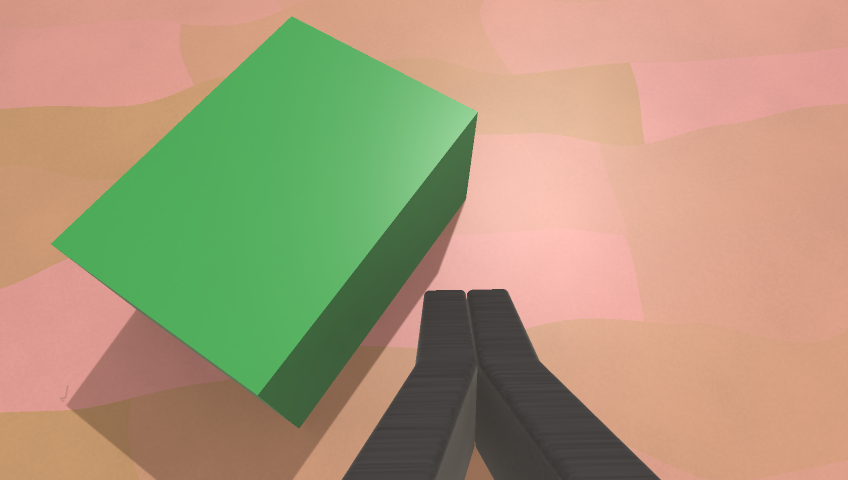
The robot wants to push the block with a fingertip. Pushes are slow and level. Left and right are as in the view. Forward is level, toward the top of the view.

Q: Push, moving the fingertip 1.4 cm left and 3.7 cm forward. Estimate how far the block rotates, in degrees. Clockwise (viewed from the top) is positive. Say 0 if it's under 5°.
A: -23

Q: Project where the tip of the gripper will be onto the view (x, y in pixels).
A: (402, 184)
